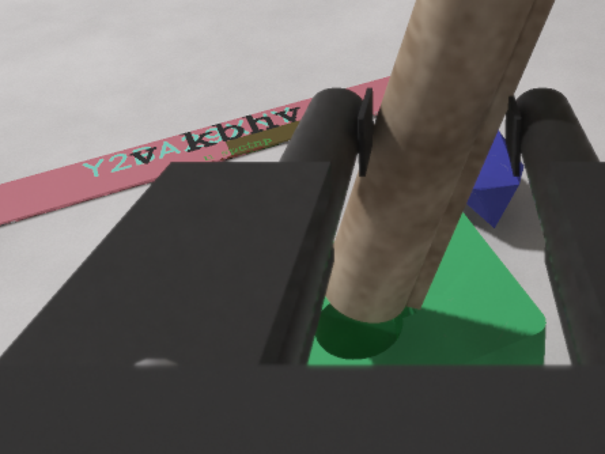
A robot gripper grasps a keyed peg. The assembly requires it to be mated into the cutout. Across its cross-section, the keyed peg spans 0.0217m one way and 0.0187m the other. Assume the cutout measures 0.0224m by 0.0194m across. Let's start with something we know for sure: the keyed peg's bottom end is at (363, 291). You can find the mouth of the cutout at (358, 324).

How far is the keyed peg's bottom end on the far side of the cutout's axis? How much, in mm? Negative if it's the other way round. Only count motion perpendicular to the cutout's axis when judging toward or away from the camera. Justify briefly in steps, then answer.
Lower end at (363, 291), cutout at (358, 324)
Gap along the axis ≈ 9.8 mm
Pushed straight in, it lands at (367, 323)
Its miss has a component of 0.0 px away from the camera
Scale that way ≈ 3.42 px/mm
Offset = 0.0 / 3.42 = 0.0 mm
=> 0.0
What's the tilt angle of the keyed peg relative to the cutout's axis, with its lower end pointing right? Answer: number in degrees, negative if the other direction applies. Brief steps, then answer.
Lower end at (363, 291)
50 mm back along its center line: (434, 105)
If it were straight, that would be at (339, 96)
The difference has a component of 93.4 px right
At about 5.51 px/mm, that's 93.4 / 5.51 = 17.0 mm
Its tail end leans asin(17.0 / 50) = 20° that way, so its lower end points left
=> -20
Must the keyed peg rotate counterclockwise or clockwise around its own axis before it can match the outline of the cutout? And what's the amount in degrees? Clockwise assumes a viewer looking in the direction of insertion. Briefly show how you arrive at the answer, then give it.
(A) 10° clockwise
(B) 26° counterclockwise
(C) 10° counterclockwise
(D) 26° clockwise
Across its lower end, its midline runs from (318, 281) to (408, 301)
Matched to the cutout, that would run from (321, 297) to (404, 286)
So it's rolled about 26° clockwise
=> B
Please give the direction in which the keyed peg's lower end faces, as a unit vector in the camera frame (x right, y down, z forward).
[-0.30, 0.78, 0.55]
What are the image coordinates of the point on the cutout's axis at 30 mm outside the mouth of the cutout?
(344, 222)
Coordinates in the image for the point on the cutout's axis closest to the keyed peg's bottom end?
(354, 293)
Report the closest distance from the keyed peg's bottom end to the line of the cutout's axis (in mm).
2.0 mm
